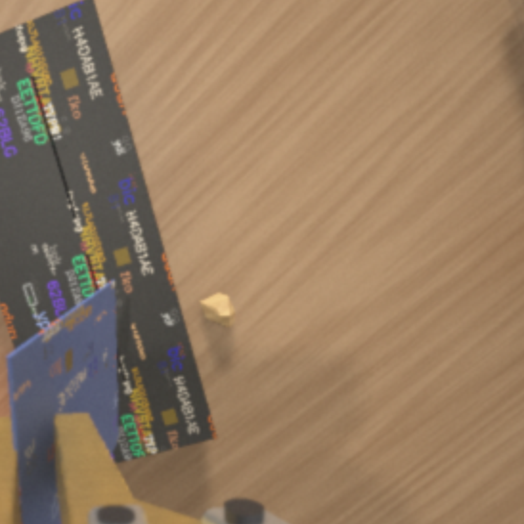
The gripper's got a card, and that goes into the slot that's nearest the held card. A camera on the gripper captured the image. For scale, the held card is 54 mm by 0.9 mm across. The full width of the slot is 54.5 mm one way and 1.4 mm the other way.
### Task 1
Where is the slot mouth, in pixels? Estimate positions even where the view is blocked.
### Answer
(106, 319)

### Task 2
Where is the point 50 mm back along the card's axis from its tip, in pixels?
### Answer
(73, 423)

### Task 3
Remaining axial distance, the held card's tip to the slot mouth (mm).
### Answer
Can't tell exactly from nearly end-on: roughly 34 to 57 mm. A side view would help.

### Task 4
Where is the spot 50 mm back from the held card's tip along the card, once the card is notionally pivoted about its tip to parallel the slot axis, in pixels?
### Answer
(116, 414)

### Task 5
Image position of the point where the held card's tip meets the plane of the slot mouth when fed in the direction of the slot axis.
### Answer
(114, 337)

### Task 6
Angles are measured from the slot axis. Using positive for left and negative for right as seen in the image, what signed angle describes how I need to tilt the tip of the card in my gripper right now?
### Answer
11.6°

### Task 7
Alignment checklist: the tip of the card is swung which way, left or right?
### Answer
right

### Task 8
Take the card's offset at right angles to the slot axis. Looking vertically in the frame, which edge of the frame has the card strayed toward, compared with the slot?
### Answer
The bottom edge

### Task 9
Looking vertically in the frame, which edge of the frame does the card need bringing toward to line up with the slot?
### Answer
The top edge

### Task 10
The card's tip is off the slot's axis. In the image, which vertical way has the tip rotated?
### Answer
Up

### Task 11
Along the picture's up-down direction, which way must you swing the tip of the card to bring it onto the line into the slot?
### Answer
Downward

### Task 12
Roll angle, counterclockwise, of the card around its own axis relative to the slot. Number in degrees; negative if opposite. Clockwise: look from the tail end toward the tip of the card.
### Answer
-15.6

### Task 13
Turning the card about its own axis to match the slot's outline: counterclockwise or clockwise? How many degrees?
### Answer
counterclockwise, 15.6°
